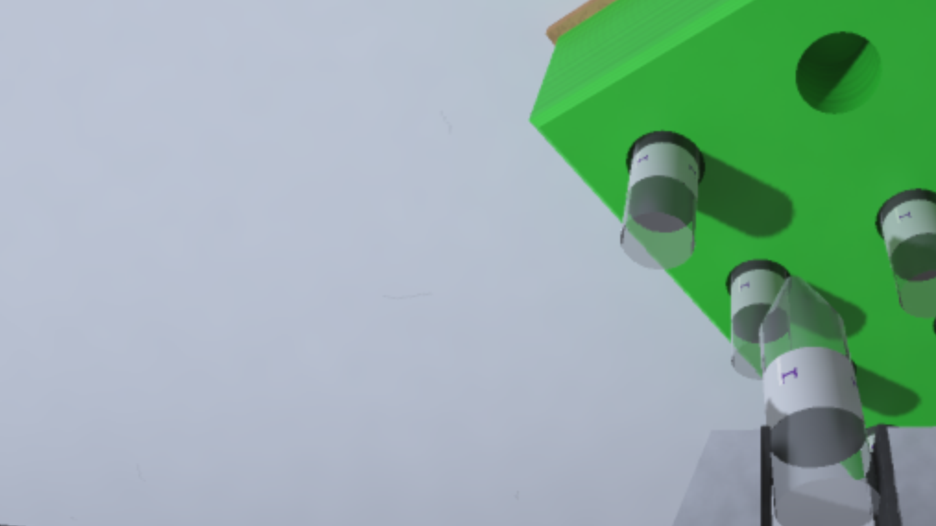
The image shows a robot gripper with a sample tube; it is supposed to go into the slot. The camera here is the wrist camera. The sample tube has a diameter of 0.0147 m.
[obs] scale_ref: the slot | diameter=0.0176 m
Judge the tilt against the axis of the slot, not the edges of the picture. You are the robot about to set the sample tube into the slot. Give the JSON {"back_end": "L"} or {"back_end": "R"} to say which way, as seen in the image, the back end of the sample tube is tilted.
{"back_end": "R"}

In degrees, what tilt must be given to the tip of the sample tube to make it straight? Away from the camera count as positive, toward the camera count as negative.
-3°

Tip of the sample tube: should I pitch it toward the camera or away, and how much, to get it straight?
Toward, 3°

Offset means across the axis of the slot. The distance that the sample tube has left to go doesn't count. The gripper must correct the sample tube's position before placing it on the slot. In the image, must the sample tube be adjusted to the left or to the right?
To the right

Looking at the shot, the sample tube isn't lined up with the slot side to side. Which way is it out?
Left

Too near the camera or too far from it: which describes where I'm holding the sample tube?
Too far from it.

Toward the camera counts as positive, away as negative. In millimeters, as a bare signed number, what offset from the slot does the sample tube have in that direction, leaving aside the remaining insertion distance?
-17.6

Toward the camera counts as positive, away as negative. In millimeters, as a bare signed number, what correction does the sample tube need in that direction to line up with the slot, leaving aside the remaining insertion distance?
17.6
